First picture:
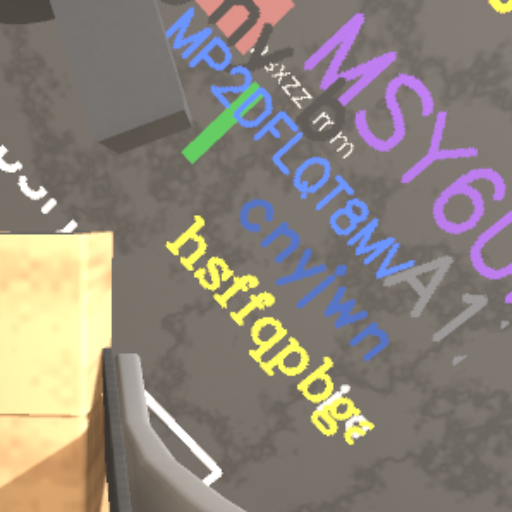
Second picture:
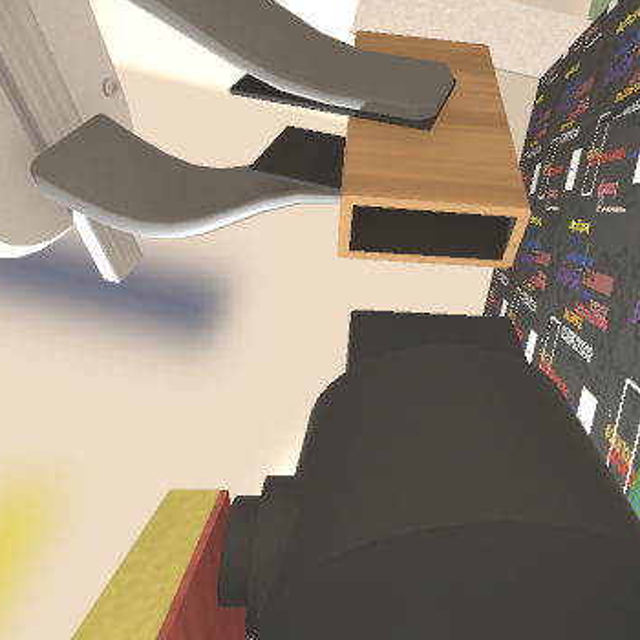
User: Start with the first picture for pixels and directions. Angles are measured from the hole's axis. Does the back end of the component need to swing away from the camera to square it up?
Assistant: No
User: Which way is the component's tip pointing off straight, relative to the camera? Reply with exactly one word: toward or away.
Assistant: toward
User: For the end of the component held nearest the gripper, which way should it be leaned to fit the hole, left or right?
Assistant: right
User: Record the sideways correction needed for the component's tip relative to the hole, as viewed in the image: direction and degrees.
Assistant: Left, 19°
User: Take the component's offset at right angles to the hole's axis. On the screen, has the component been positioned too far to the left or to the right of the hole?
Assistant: It has been positioned too far to the right.
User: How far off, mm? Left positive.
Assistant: -12.1 mm
